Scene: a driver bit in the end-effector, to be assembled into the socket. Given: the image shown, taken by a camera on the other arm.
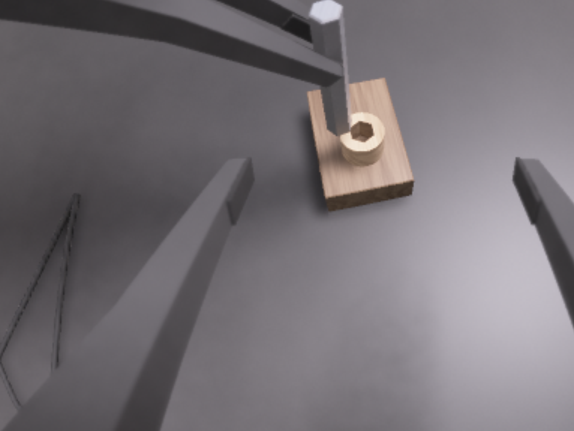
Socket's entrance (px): [361, 131]

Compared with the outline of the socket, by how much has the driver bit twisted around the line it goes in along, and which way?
Clockwise, 20°.

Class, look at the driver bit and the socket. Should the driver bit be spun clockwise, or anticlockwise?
anticlockwise

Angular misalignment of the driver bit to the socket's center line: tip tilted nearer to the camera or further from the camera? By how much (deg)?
Nearer, 1°
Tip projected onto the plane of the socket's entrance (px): [341, 136]
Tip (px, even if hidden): [339, 126]
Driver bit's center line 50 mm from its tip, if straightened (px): [325, 11]
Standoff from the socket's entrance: 6.1 mm
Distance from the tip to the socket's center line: 7.0 mm
